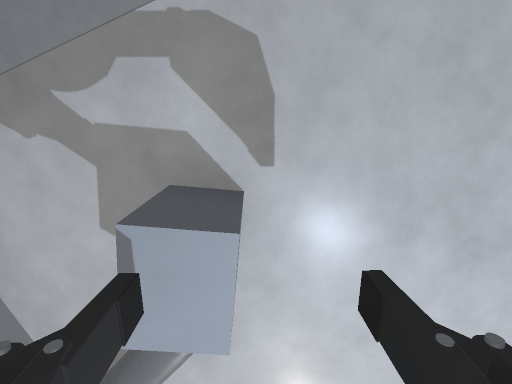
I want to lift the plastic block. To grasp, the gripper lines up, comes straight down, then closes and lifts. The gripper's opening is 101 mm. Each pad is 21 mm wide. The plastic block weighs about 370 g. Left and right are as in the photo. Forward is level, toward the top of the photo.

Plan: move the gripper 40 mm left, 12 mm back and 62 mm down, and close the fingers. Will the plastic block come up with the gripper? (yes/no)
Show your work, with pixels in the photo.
Open fingertips: (122, 253) and (266, 252)
Their height above the table: 43 mm
Way in: clear.
The fingers overlap it by 46 mm from their tips.
Width at the pads: 63 mm
Once gripped, the pads press on it about 5° from head-on.
Weight: about 370 g
Center of mass: (194, 254), 1 mm horizontally from the middle of where it's gripped
The pads can hold that.
Answer: yes
